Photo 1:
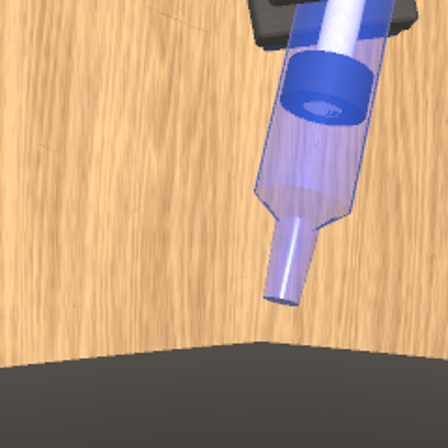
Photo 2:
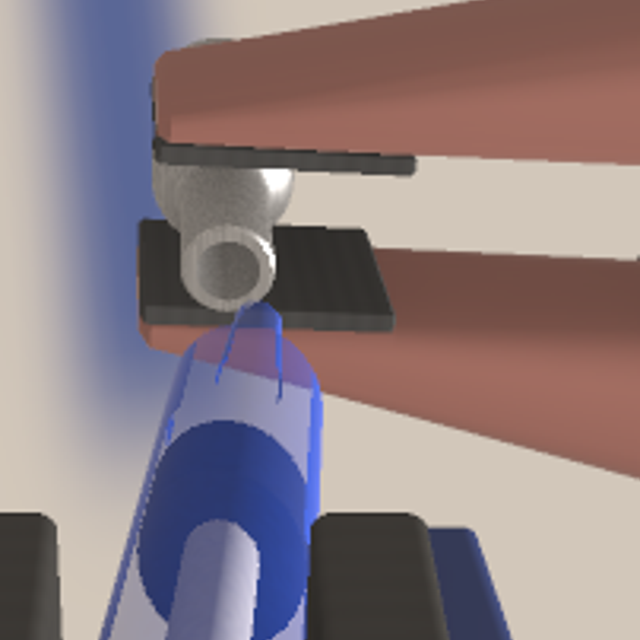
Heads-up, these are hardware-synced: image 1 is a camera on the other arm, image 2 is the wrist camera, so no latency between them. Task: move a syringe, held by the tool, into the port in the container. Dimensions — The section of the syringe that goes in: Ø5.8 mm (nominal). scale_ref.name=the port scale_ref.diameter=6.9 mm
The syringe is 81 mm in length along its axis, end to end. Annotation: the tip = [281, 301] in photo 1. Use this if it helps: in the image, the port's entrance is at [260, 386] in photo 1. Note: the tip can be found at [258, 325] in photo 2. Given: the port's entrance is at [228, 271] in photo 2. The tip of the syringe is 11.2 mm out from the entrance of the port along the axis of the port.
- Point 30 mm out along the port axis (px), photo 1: [259, 158]
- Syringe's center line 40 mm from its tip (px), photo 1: [341, 24]
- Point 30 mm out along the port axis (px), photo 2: [242, 520]
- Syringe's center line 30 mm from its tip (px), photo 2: [225, 531]
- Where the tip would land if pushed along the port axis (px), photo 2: [251, 249]
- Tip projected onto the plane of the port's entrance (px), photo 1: [281, 388]

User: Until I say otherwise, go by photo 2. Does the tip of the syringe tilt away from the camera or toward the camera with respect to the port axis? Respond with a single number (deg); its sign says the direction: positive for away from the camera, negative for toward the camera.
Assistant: 13.8

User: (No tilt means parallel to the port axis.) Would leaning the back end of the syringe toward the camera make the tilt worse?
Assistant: Yes

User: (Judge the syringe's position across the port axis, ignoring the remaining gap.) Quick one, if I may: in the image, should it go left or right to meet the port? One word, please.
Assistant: left

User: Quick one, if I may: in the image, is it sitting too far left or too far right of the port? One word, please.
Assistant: right

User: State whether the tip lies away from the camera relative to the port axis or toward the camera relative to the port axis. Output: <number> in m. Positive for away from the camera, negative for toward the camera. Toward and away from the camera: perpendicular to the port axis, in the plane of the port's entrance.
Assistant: -0.0023

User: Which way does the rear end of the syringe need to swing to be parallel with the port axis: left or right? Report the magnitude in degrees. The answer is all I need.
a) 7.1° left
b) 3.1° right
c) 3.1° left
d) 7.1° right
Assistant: d

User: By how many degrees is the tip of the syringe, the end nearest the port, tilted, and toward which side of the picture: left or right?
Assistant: 7.1° to the right
